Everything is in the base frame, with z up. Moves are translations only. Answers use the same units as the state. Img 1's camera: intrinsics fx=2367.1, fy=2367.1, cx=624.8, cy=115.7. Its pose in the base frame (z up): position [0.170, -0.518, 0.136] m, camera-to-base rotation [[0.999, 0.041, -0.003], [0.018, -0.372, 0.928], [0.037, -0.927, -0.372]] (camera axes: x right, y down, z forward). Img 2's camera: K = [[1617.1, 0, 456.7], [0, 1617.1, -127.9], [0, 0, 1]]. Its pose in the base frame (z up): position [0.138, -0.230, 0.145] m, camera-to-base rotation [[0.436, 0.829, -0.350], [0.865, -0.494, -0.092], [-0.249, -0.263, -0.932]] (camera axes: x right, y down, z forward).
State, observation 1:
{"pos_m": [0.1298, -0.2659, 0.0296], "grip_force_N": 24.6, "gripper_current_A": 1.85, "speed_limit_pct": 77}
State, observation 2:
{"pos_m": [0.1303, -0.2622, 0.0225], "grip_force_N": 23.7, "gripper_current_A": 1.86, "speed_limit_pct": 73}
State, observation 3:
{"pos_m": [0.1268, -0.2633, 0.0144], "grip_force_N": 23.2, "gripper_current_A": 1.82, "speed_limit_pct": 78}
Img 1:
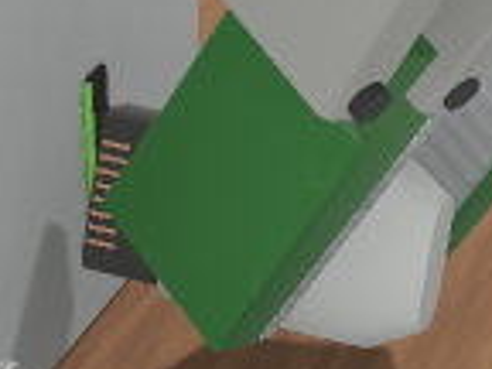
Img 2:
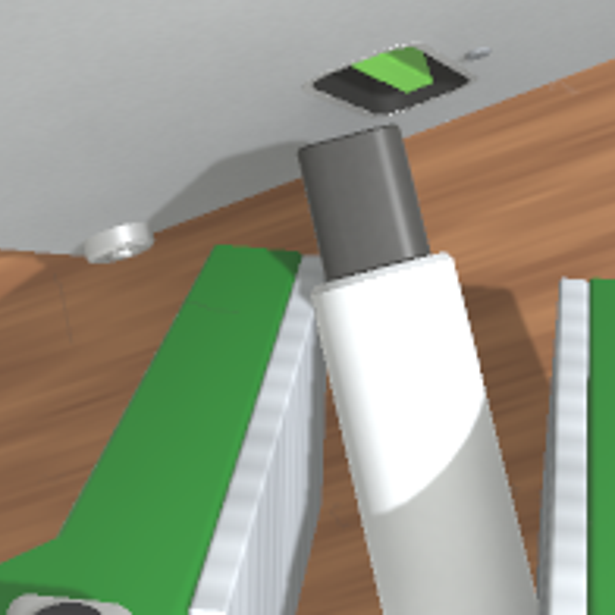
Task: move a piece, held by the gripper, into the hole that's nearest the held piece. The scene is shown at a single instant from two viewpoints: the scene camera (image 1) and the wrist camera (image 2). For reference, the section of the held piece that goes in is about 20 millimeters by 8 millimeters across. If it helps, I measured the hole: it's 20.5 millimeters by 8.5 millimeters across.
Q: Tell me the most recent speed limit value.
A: 78%

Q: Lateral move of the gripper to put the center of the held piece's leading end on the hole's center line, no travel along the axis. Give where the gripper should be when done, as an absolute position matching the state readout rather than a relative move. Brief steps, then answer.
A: Now at [0.1268, -0.2633, 0.0144]
Move by [0.0008, 0.0053, 0.0024]
x: 0.1268 + 0.0008 = 0.1276
y: -0.2633 + 0.0053 = -0.2580
z: 0.0144 + 0.0024 = 0.0168
Answer: [0.1276, -0.2580, 0.0168]

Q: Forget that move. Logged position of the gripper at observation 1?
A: [0.1298, -0.2659, 0.0296]

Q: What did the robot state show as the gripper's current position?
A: [0.1268, -0.2633, 0.0144]
